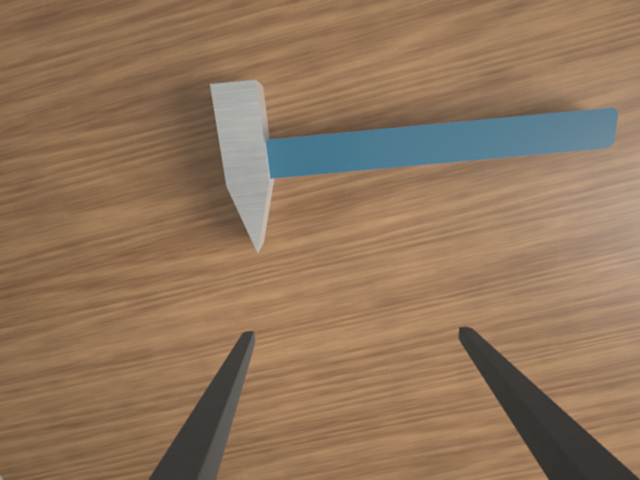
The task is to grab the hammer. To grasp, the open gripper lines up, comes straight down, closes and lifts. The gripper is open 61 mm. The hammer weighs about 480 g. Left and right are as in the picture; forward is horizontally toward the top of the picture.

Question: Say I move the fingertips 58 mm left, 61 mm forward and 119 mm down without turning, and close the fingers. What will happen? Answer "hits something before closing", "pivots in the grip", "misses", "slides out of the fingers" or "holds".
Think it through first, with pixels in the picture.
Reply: Open fingertips: [185, 131] and [291, 129]
Their height above the table: 29 mm
Way in: clear.
Between the pads: nothing. They close 3 mm short of it.
Answer: misses
